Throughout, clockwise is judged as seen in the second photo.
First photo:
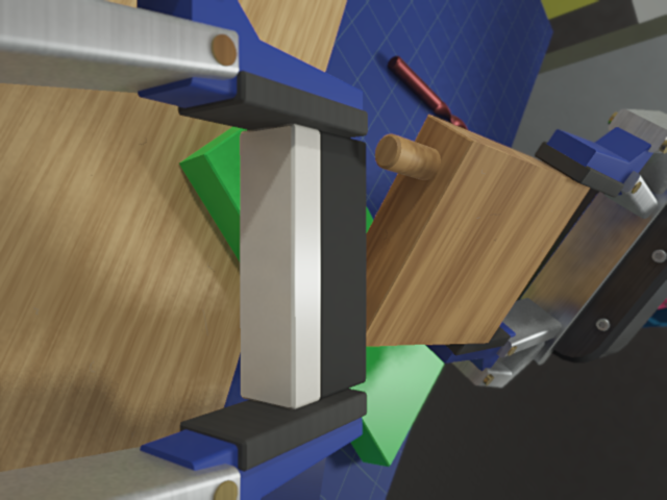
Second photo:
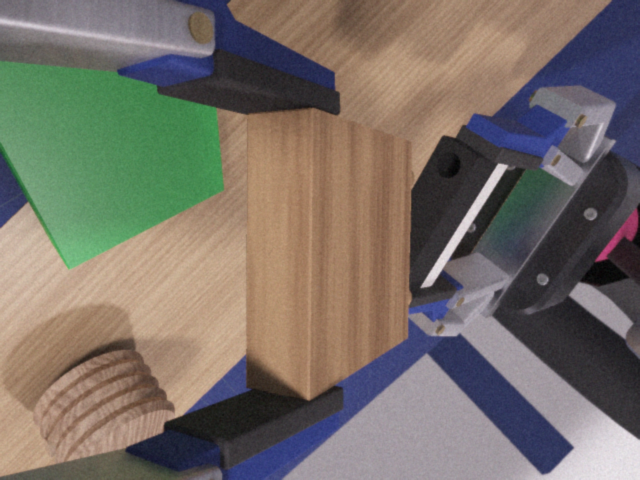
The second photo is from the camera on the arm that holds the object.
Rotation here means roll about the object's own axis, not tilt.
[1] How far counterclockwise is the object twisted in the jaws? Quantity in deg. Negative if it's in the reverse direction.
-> -2

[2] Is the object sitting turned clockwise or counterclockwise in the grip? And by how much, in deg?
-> 2° clockwise
